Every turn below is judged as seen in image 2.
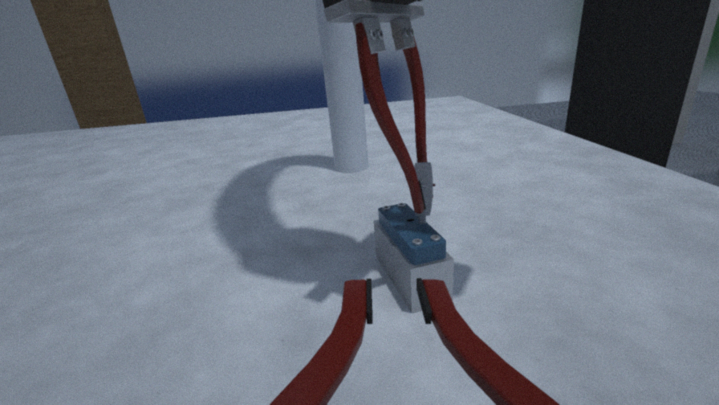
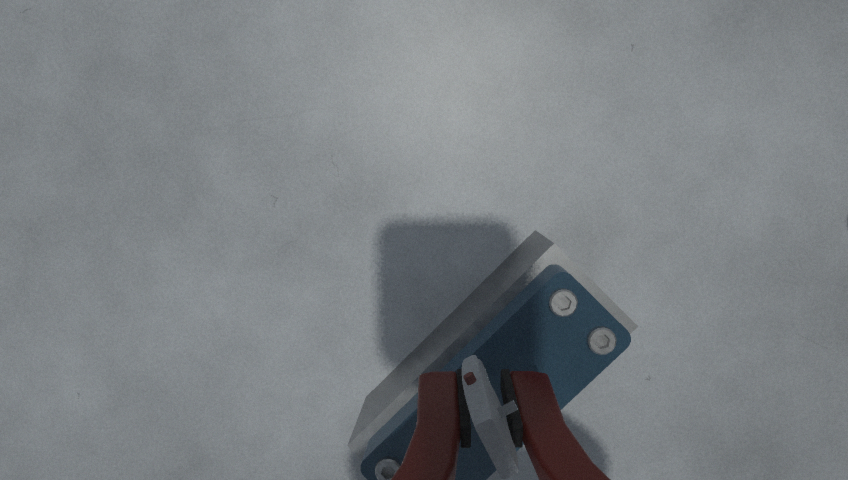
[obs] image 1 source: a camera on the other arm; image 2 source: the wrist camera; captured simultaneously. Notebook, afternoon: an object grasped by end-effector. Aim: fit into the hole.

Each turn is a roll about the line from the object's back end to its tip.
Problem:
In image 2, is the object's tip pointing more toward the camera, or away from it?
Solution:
Away
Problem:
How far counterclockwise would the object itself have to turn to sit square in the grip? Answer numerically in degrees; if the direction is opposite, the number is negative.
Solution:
-27
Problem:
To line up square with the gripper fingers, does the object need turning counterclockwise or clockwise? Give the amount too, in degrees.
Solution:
Clockwise, 27°
